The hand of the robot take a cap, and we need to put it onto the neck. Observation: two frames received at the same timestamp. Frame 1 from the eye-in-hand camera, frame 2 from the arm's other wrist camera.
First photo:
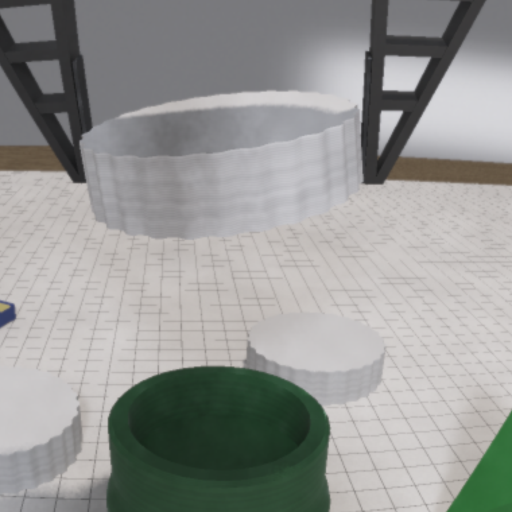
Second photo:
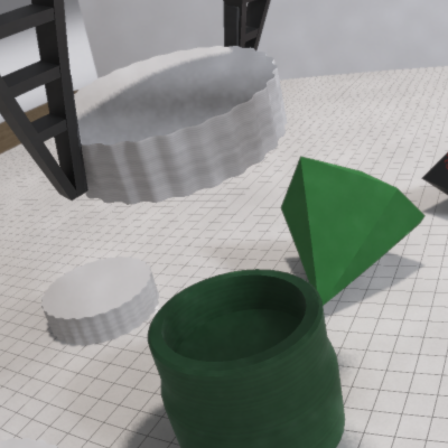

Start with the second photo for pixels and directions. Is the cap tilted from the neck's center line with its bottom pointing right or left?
Right
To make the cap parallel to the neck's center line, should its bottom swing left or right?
Left
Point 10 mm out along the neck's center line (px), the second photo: x=225, y=283
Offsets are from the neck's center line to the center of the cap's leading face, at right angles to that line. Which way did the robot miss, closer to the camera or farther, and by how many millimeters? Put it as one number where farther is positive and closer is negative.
+2.8 mm
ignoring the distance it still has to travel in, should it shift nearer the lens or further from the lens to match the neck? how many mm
nearer the lens, 2.8 mm
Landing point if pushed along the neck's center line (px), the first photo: x=219, y=405
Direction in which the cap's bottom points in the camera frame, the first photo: [0.07, 0.92, 0.38]
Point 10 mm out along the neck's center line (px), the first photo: x=219, y=375
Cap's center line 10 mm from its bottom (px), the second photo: x=165, y=102
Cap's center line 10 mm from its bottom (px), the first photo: x=220, y=136
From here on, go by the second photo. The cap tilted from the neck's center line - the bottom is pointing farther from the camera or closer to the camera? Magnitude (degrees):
10° farther
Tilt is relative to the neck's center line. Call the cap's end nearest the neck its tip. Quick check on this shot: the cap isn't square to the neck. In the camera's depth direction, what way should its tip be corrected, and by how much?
Toward the camera, 10°
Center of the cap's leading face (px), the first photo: x=226, y=186
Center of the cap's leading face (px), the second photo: x=175, y=140
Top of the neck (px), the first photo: x=219, y=415
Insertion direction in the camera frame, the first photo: [-0.07, 0.96, 0.28]
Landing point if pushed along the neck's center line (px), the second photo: x=220, y=311
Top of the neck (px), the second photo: x=233, y=314
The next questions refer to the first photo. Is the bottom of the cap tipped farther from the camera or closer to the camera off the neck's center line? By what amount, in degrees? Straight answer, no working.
5° farther
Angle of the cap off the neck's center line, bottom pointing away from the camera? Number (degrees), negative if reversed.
+5
